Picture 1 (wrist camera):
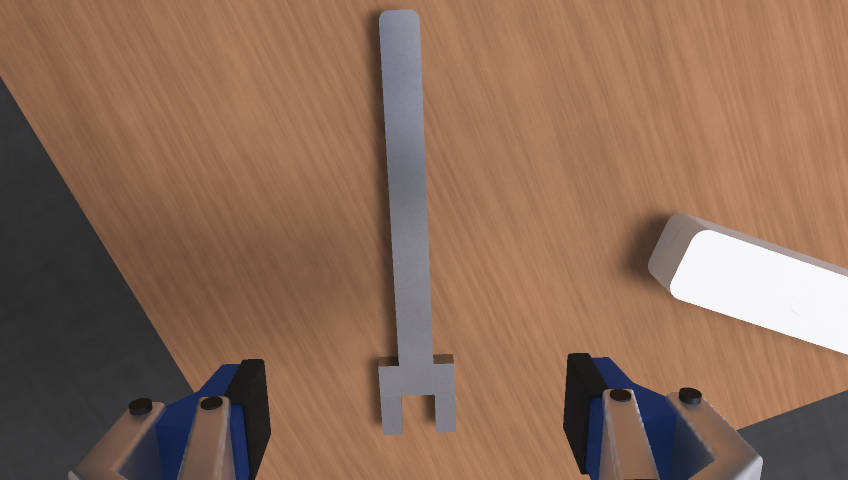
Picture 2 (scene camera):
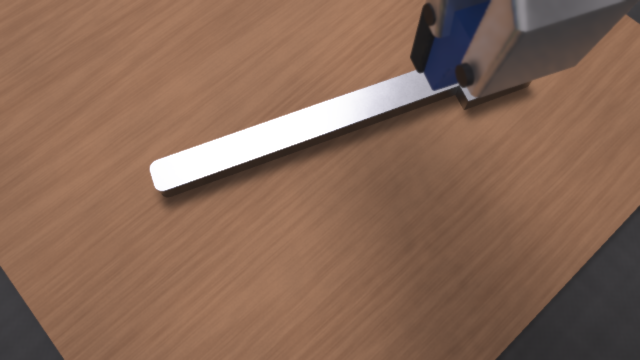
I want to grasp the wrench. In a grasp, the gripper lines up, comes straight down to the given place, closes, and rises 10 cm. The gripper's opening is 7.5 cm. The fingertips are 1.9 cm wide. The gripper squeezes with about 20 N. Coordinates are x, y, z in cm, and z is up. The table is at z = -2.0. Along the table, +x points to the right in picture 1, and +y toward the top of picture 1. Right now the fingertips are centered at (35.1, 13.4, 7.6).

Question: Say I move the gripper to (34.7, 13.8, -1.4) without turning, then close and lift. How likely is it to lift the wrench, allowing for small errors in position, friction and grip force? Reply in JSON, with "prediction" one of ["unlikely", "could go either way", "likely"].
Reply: {"prediction": "could go either way"}
